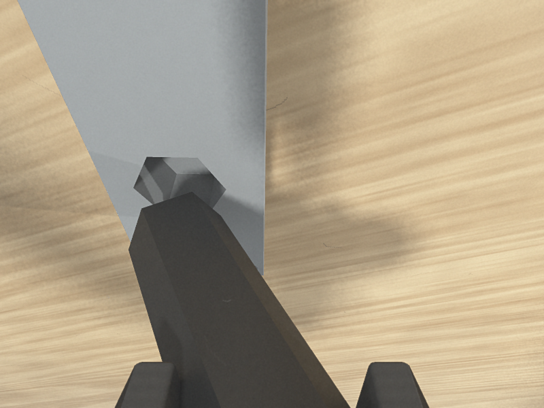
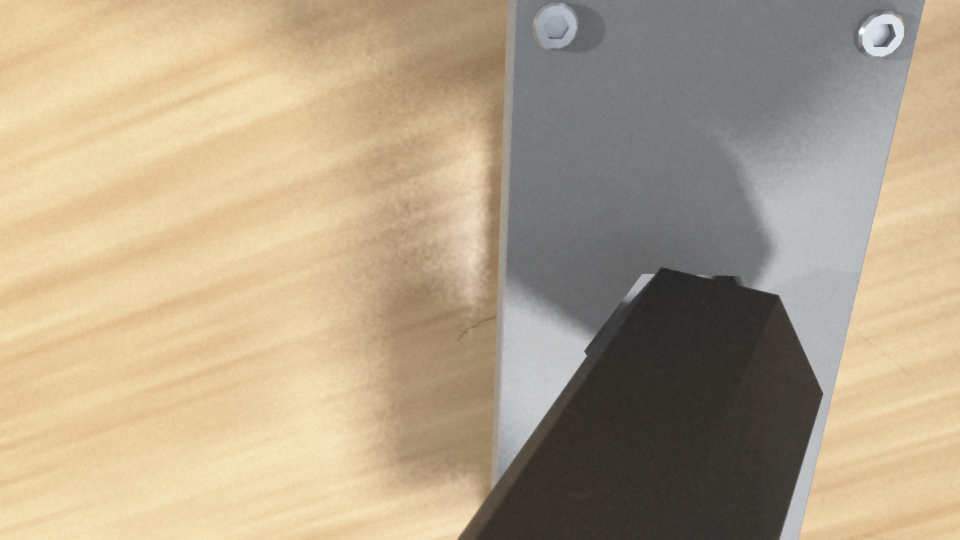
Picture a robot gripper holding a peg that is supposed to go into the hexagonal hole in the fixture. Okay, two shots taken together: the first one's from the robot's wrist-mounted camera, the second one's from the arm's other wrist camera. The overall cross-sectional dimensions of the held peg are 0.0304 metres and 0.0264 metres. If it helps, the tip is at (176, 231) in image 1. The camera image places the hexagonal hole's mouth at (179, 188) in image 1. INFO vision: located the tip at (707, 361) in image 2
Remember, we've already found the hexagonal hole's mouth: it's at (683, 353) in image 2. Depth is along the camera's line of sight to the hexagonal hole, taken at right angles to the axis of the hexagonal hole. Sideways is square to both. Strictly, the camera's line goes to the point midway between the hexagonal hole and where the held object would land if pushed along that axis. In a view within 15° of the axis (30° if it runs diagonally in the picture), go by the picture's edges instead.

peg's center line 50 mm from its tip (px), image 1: (243, 367)
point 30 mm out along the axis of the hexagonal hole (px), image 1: (159, 265)
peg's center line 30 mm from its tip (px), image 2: (630, 512)
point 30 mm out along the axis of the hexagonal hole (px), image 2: (737, 477)
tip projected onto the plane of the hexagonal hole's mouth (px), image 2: (685, 316)
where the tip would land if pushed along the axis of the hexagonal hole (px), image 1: (184, 201)
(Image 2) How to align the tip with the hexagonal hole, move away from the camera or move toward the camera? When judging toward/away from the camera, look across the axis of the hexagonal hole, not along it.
away
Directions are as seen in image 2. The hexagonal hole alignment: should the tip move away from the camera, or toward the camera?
away
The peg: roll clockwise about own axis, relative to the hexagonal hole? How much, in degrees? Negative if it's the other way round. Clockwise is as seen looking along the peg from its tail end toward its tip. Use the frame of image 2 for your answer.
-1.4
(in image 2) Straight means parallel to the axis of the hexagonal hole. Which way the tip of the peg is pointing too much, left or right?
It points too much to the right.
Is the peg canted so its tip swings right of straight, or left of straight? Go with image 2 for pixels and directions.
Right
